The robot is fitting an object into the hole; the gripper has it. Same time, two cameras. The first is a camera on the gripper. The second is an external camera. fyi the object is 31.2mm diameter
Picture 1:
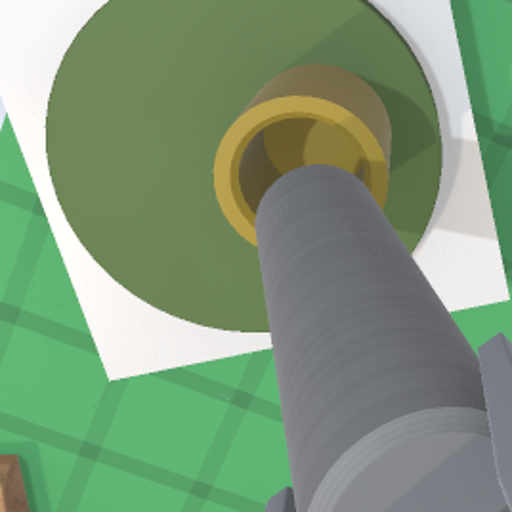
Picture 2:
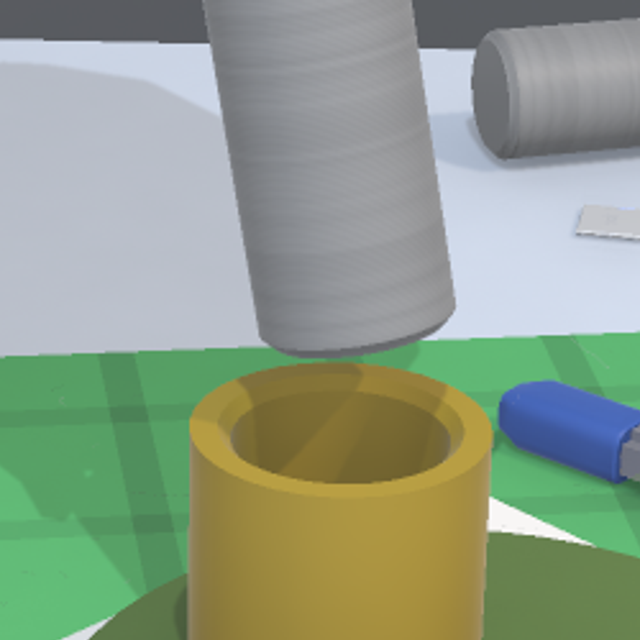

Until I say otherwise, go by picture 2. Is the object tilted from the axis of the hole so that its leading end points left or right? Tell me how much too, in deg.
right, 10.4°
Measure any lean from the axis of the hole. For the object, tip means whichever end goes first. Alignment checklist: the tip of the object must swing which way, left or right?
left
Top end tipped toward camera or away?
away
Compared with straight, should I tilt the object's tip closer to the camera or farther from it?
Farther from the camera.
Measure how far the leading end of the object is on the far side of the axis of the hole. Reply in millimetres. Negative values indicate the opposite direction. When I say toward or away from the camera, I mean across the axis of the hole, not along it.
+8.0
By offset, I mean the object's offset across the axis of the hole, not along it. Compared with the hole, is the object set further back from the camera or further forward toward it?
Further back
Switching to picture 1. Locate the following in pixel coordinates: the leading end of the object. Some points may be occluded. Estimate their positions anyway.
(316, 220)
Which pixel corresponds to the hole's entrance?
(301, 180)
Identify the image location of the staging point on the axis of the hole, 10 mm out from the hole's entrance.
(296, 193)
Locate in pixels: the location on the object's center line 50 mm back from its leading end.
(346, 300)
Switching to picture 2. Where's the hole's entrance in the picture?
(341, 427)
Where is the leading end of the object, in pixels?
(359, 331)
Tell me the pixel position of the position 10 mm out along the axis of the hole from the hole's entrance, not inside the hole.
(342, 369)
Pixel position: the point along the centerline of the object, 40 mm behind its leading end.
(320, 80)
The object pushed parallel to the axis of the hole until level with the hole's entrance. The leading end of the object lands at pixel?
(357, 405)
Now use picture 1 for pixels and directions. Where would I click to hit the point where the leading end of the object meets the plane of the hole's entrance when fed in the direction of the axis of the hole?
(321, 202)
